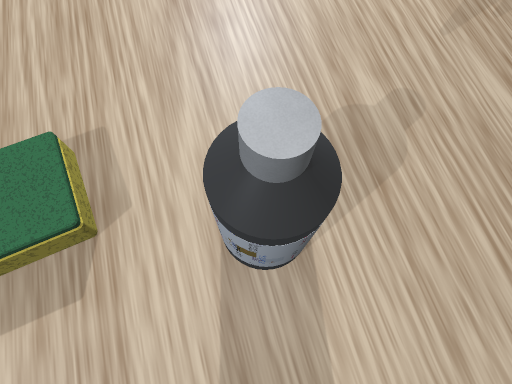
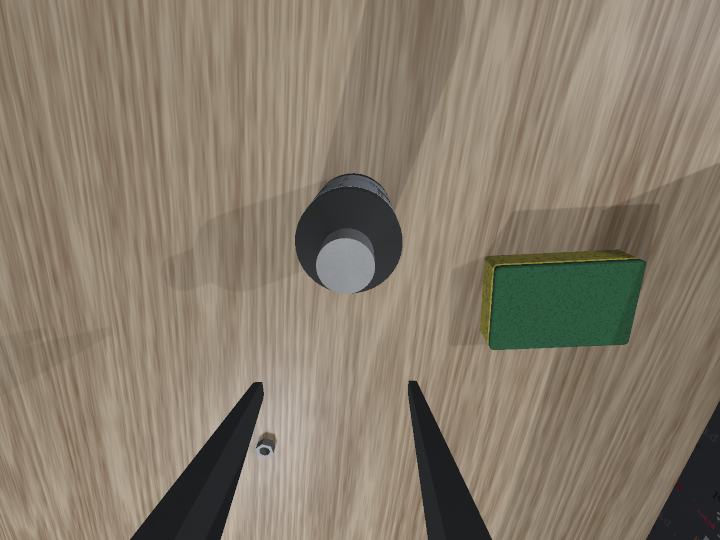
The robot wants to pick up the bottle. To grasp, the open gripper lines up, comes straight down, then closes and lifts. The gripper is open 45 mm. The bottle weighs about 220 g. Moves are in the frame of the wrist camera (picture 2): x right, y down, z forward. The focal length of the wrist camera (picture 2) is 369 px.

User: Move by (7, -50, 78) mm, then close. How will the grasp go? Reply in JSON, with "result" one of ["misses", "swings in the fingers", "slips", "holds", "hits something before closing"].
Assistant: {"result": "holds"}

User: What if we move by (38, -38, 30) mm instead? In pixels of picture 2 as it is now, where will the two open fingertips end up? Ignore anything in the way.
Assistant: (379, 267) and (494, 265)

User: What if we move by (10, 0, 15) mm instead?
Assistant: (303, 374) and (432, 373)

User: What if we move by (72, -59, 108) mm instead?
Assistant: (429, 233) and (504, 232)
